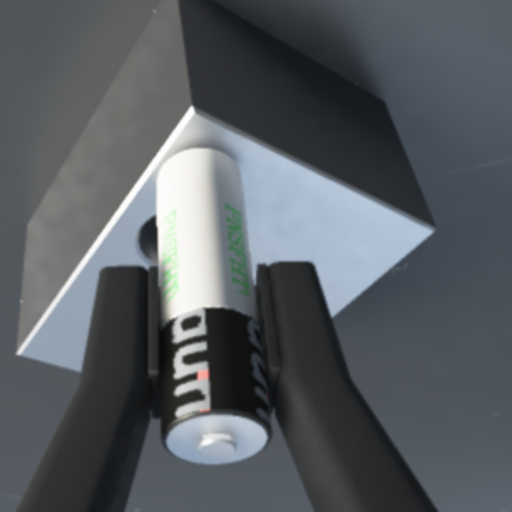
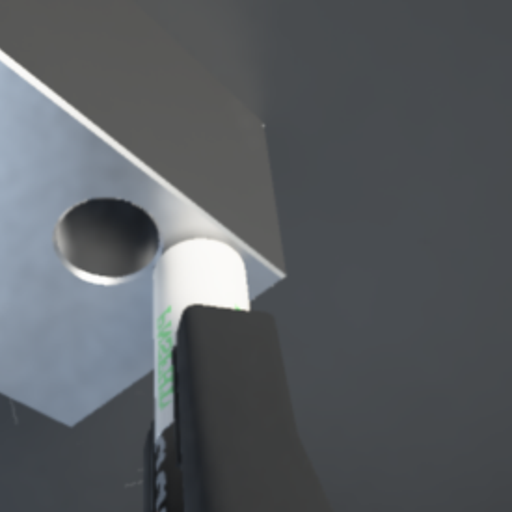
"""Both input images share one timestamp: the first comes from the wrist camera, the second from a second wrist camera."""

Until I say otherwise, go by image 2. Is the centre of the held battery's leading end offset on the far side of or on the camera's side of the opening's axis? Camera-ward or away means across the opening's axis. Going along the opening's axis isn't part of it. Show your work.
Image 2: tip at [198, 274], opening at [108, 243]
Image 1: tip at [199, 180], opening at [179, 241]
Let g be the gap along the axis, d the offset away from image 2's camera, and s the offset to the right in image 2
s ≈ 13.8 mm
In image 2 it looks 4.1 mm out along the axis: 0.66 g + 0.75 d - 0.06 s = 4.1
In image 1 it looks 4.4 mm across the axis (right is positive): 0.99 d - 0.13 s = 4.4
Solving: g = 0.4 mm, d = 6.3 mm
Answer: far side
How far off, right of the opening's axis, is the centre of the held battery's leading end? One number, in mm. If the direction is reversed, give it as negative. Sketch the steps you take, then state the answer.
Tip at [198, 274], opening at [108, 243]
Gap along the axis ≈ 0.4 mm
Pushed straight in, it lands at [198, 272]
Its miss has a component of 89.6 px right
Scale that way ≈ 6.52 px/mm
Offset = 89.6 / 6.52 = 13.7 mm
Answer: 13.7
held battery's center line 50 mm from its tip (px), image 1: [216, 441]
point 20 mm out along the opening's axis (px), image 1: [188, 325]
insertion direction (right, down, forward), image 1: [-0.06, -0.80, 0.60]
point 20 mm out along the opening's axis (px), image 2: [105, 343]
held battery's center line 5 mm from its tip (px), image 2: [200, 296]
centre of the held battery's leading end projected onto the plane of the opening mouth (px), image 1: [199, 179]
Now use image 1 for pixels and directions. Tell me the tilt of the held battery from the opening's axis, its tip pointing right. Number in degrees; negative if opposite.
3
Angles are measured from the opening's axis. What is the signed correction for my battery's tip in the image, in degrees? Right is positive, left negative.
-3°
